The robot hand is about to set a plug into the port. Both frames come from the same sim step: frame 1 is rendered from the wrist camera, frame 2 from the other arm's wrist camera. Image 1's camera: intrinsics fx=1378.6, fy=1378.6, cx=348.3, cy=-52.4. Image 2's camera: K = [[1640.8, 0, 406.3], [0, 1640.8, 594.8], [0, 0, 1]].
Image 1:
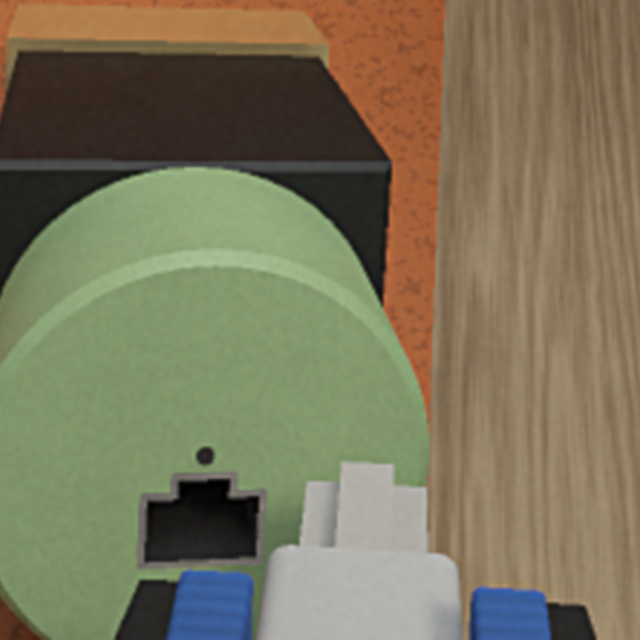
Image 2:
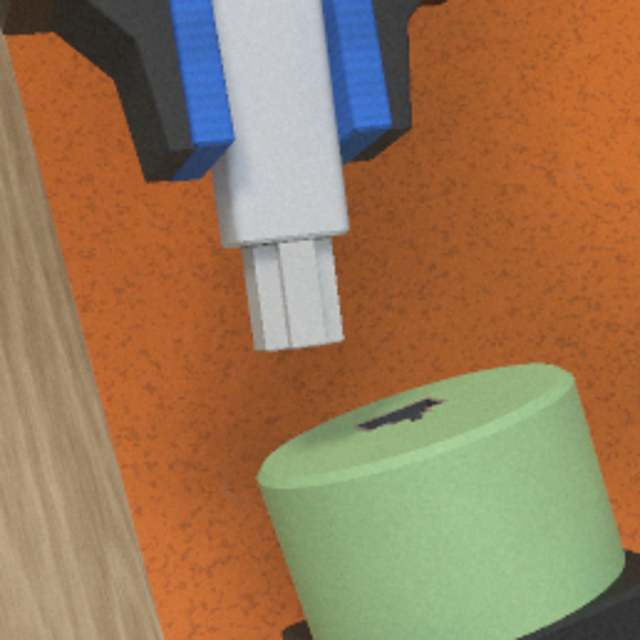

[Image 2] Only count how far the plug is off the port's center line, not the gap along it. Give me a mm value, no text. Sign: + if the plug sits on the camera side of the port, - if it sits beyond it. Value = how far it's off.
14
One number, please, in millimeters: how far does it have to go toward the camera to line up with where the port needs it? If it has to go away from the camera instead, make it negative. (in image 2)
-14 mm
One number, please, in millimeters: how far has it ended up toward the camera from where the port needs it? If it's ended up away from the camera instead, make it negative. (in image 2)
+14 mm
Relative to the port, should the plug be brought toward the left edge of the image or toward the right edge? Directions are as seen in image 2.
It should be brought toward the right edge.
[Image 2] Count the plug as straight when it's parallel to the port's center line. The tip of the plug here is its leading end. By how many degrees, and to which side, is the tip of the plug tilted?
11.3° to the left
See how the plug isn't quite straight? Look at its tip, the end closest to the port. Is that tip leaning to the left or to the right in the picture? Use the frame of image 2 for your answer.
Left
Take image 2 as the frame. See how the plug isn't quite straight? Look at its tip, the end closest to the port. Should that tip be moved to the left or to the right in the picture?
Right
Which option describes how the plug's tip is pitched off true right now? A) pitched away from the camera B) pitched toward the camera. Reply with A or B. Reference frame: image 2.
B
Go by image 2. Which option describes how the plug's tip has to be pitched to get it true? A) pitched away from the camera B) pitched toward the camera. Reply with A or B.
A
